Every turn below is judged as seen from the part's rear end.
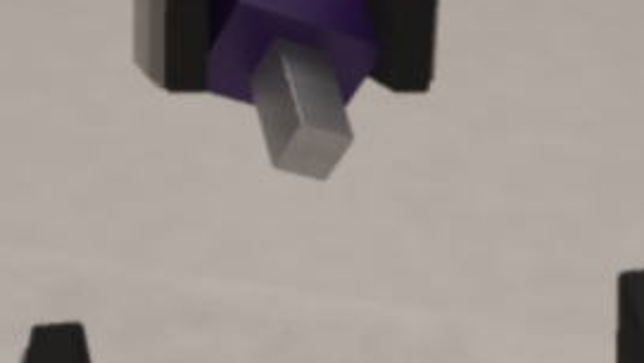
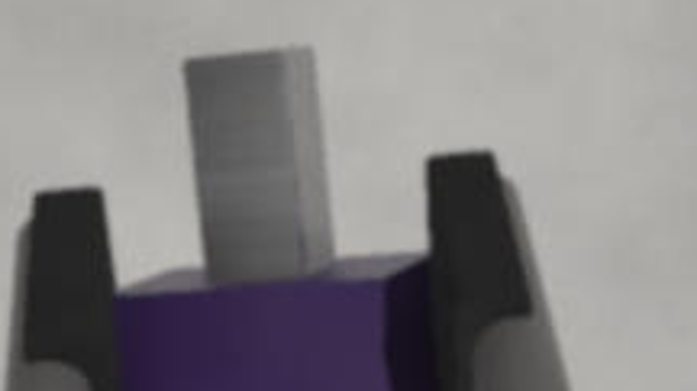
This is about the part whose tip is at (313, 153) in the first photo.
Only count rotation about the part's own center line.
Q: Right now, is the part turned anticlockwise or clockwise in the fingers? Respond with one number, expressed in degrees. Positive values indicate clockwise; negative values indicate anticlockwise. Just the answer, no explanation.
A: -19.7
